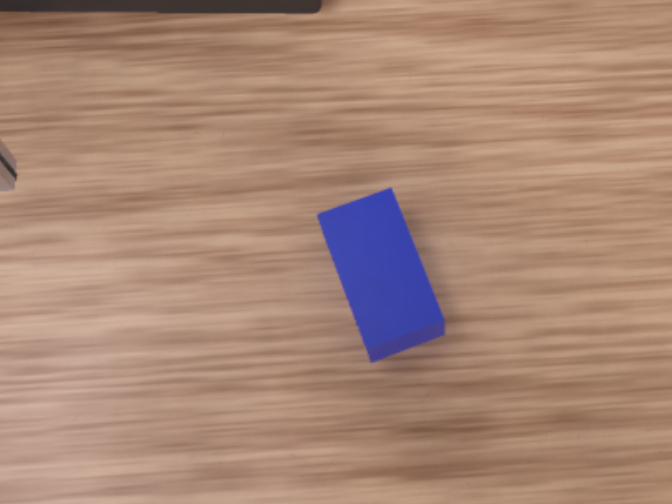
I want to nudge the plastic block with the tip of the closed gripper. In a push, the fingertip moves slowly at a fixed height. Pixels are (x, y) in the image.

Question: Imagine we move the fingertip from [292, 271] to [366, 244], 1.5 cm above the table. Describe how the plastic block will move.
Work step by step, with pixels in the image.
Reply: In the image, it goes mostly right.
The center of mass is at [381, 275].
The push's line passes above the center of mass.
Pushing right, above the center of mass, turns it clockwise.
Answer: It slides, and turns clockwise by about 25° (seen from above).
